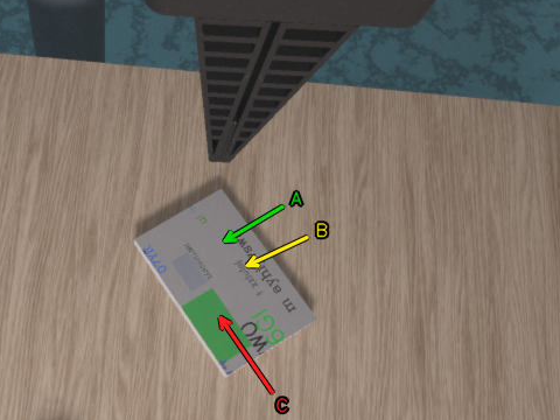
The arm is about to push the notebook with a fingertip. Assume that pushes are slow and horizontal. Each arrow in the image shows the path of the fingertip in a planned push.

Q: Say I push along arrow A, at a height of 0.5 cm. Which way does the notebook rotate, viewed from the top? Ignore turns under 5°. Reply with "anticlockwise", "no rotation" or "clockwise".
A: anticlockwise
